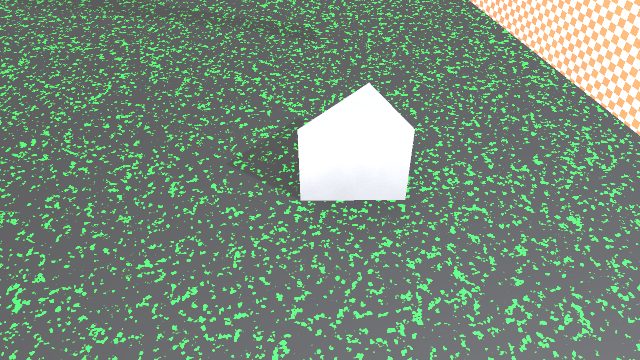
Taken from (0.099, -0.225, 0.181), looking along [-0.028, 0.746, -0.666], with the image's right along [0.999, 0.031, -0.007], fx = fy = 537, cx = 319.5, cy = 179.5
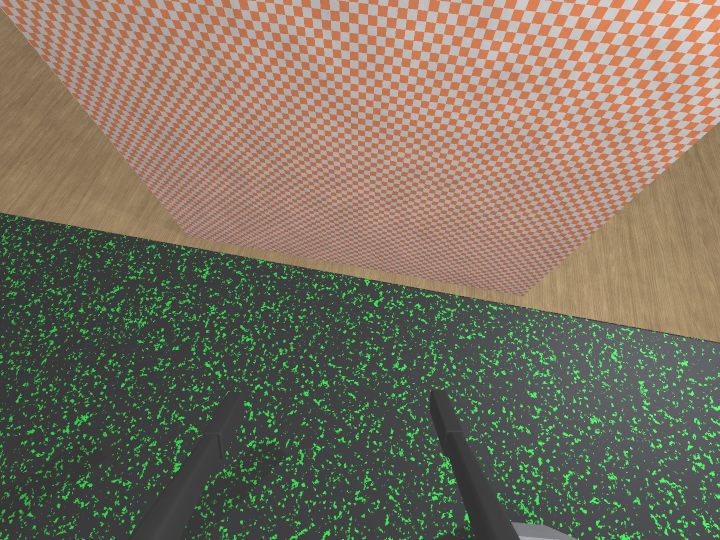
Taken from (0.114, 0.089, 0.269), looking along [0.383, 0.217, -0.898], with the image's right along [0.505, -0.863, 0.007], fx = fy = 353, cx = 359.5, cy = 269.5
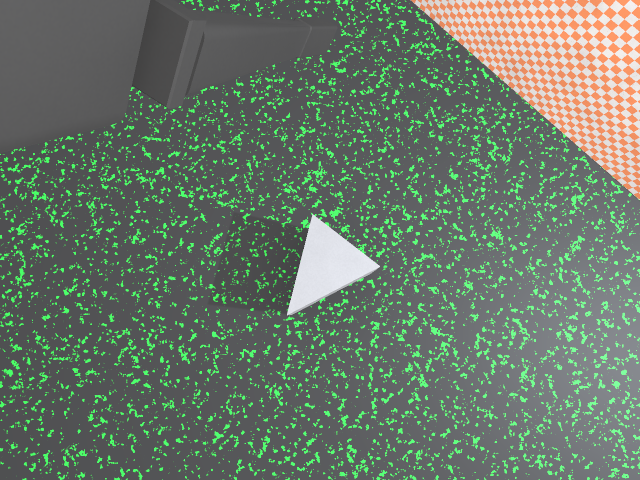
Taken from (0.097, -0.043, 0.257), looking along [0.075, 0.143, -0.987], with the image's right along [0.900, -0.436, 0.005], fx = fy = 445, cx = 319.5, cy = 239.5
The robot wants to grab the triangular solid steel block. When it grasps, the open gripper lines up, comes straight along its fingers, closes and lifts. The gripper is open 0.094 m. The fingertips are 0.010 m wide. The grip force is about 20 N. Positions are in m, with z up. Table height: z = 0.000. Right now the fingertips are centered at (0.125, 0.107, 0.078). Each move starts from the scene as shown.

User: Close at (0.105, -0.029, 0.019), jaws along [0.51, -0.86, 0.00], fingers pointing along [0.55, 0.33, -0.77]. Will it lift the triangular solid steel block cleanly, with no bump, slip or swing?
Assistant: Yes

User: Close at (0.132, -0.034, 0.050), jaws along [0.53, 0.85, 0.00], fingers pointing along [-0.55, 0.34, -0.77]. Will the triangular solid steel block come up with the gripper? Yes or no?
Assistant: No
